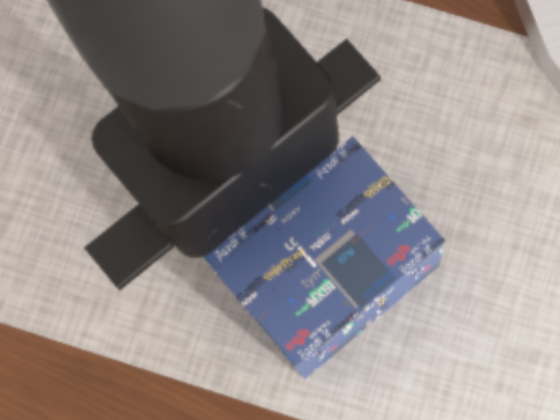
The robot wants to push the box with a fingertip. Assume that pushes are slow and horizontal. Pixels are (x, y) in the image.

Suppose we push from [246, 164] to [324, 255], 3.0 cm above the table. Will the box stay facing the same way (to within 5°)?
Yes
